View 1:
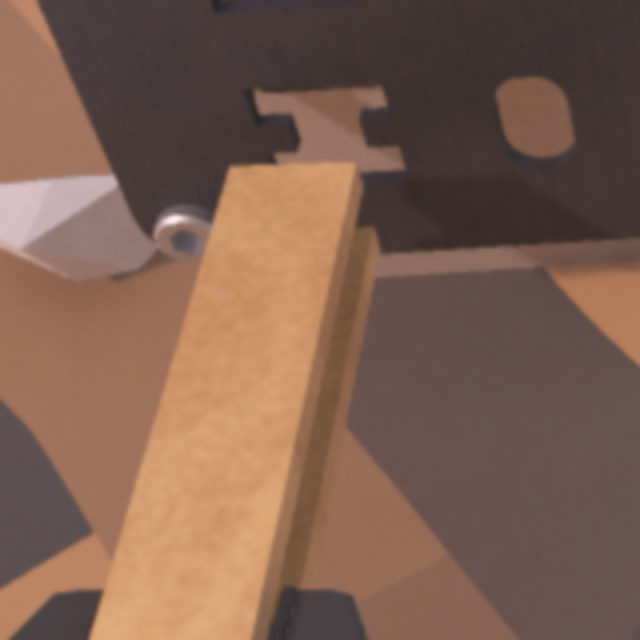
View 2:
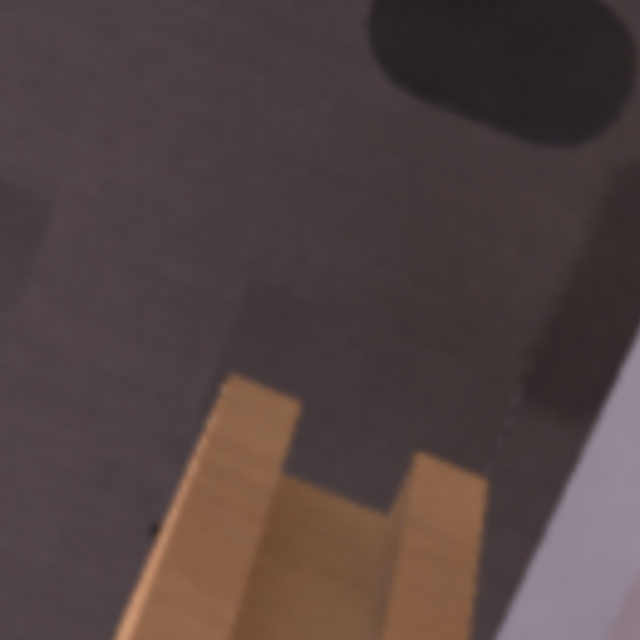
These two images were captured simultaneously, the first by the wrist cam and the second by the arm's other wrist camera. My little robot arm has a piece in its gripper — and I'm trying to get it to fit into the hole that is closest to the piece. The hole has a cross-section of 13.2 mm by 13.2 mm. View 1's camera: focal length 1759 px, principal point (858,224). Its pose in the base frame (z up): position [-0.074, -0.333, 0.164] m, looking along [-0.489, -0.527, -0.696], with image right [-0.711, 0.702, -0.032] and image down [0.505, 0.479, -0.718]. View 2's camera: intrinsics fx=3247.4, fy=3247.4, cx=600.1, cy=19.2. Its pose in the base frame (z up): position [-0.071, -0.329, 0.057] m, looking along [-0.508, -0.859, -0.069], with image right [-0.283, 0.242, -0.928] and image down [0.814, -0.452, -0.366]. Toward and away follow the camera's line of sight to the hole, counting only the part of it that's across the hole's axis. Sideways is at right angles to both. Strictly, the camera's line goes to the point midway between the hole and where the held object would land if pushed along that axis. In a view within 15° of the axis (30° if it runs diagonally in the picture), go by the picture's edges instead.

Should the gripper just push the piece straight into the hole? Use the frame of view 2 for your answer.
Yes. It's lined up and straight, so guide it straight in.

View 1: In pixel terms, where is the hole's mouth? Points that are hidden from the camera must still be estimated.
(328,136)

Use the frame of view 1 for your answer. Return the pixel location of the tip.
(306,209)

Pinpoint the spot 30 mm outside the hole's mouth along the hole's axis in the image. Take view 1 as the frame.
(273,362)

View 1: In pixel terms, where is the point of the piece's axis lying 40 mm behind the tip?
(221,558)

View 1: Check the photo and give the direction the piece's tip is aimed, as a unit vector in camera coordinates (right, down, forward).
[-0.06, -0.69, 0.72]

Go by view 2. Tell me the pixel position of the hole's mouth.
(336,460)

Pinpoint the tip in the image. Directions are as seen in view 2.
(306,548)

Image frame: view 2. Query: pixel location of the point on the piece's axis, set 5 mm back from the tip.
(294,592)

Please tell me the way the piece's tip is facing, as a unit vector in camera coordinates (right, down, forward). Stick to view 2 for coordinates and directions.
[0.01, -0.20, 0.98]

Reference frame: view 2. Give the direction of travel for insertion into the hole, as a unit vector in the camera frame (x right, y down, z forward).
[0.01, -0.20, 0.98]

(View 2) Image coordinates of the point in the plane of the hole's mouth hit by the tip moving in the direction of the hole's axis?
(328,462)

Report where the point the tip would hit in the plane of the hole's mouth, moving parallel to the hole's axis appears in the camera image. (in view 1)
(325,134)
